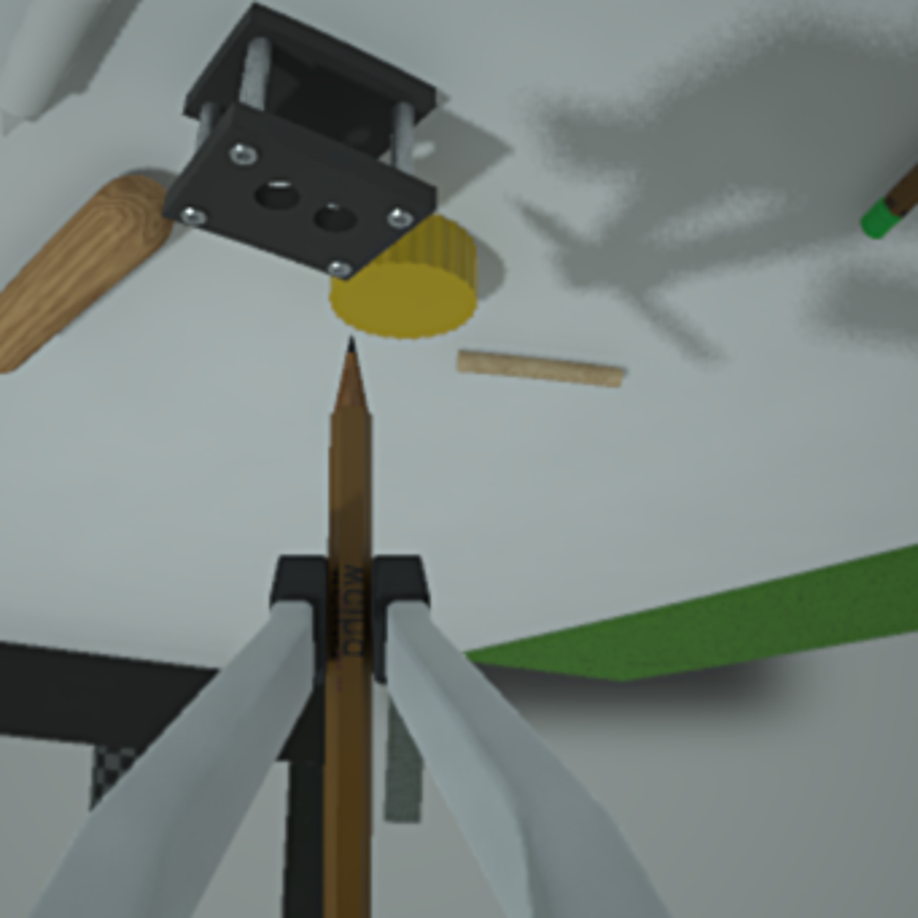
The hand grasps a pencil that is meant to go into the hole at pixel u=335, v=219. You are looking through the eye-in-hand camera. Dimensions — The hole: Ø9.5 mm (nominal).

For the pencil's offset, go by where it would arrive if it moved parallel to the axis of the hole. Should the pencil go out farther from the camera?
Yes
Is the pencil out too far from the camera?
No
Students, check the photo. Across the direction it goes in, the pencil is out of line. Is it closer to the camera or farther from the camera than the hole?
Closer
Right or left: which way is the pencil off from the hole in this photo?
It's off to the right.
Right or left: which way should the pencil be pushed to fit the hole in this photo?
It should be pushed to the left.
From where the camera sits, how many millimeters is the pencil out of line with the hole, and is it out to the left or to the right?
4.8 mm, to the right
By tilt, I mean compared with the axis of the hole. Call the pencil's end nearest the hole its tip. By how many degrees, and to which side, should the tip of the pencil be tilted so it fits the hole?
2.3° to the right
